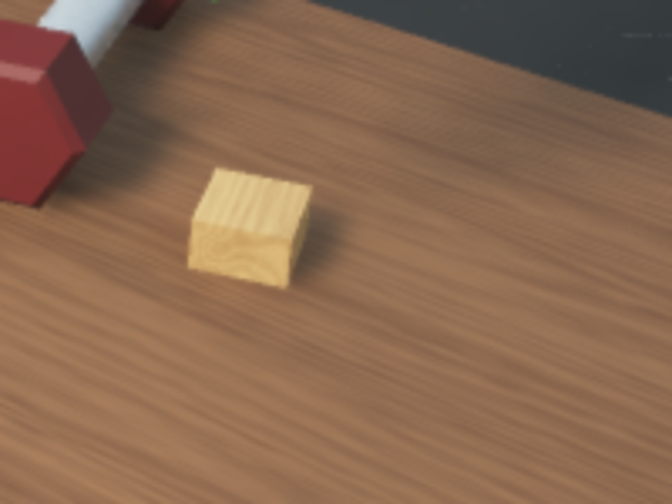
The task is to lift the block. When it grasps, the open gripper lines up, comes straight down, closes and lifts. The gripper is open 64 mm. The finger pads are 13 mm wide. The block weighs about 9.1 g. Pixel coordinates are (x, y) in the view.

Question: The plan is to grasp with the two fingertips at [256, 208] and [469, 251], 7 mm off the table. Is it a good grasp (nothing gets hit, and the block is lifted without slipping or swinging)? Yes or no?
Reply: No
